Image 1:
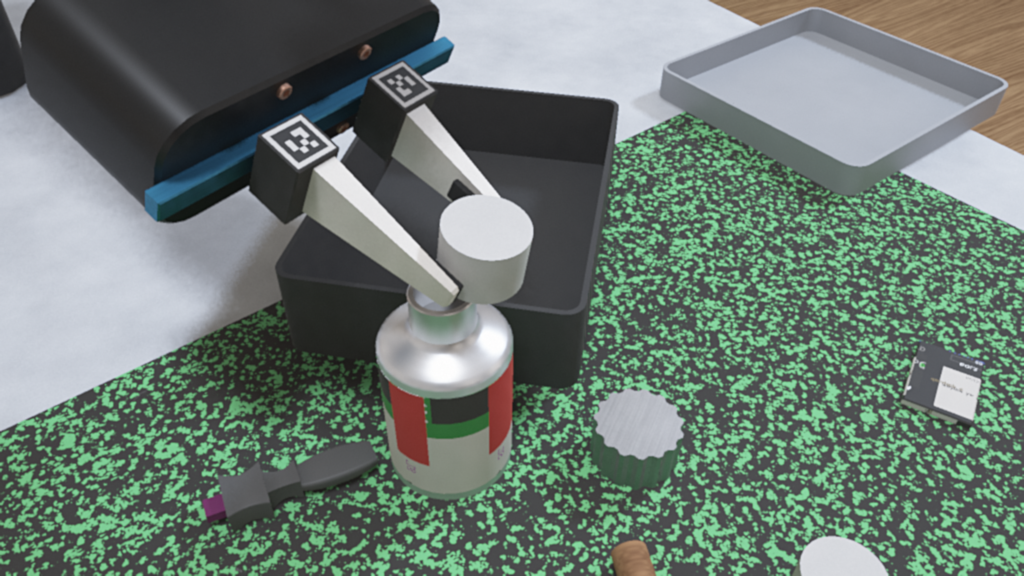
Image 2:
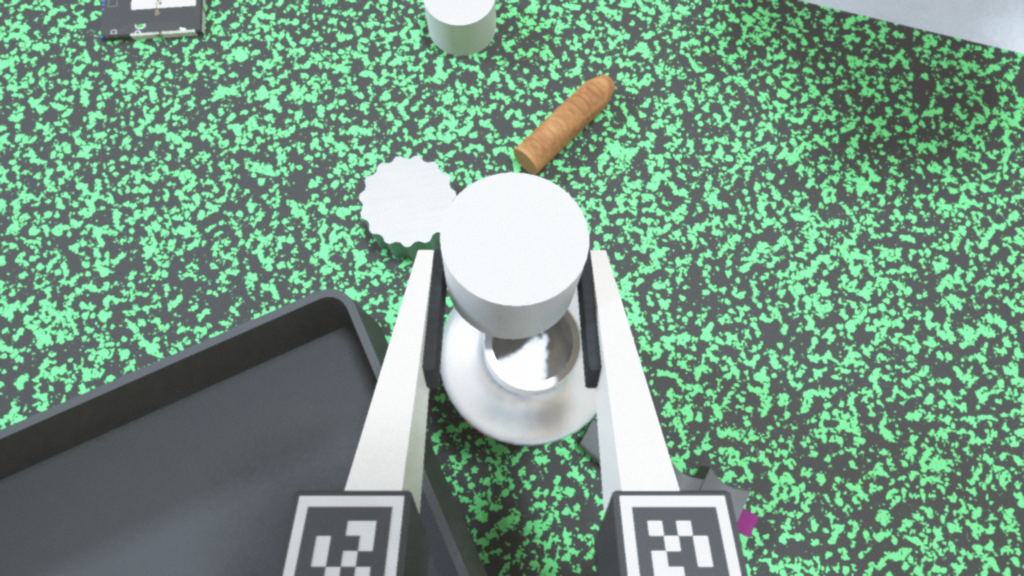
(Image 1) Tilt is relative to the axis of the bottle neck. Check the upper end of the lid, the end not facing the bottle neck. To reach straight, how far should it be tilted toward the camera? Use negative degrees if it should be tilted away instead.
-6.9°
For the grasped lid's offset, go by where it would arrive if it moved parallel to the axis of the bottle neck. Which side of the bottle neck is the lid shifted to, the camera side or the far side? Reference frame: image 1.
The camera side, 3.8 mm.
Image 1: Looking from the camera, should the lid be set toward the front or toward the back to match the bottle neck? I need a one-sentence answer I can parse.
It should be set toward the back.
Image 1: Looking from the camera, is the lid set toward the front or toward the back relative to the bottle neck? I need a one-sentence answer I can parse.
It is set toward the front.
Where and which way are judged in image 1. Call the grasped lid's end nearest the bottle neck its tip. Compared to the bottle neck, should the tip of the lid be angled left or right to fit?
Right.
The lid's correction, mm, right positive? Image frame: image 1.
-12.6 mm
